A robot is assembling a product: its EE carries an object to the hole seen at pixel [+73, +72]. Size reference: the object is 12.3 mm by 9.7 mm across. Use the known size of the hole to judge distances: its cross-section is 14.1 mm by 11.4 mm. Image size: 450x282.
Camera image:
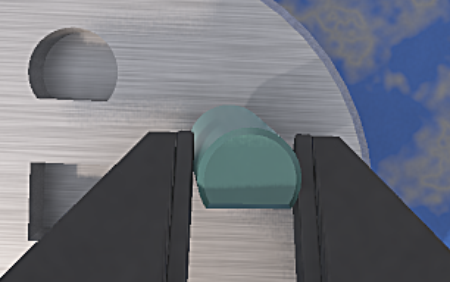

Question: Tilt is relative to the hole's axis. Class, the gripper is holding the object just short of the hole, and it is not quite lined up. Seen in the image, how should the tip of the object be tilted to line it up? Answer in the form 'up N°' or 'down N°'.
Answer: down 4°
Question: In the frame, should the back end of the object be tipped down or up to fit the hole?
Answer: up
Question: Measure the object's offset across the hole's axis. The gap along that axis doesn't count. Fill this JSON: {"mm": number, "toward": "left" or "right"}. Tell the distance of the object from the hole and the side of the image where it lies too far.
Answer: {"mm": 24.3, "toward": "right"}
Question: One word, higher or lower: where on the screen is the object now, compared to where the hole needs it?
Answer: lower
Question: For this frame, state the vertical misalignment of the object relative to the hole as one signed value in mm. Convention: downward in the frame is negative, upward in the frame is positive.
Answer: -11.1 mm
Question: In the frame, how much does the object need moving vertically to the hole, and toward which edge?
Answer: 11.1 mm, toward the top edge
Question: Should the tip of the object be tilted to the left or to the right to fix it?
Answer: The tip should be tilted to the right.
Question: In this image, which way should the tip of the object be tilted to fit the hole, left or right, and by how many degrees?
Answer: Right, 3 degrees
